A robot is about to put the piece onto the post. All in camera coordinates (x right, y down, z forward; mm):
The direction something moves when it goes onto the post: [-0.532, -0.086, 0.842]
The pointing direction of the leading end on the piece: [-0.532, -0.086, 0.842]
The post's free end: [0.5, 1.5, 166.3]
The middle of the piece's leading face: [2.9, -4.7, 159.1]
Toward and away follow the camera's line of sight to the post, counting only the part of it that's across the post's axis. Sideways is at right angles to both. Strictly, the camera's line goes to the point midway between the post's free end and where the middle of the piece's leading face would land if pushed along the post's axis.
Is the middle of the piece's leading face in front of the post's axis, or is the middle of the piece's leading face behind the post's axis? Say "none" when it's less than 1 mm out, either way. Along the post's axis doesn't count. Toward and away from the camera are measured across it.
In front
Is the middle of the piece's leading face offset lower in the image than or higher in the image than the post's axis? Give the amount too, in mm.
Higher, 6.6 mm
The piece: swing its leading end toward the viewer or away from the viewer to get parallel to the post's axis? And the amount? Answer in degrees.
0°
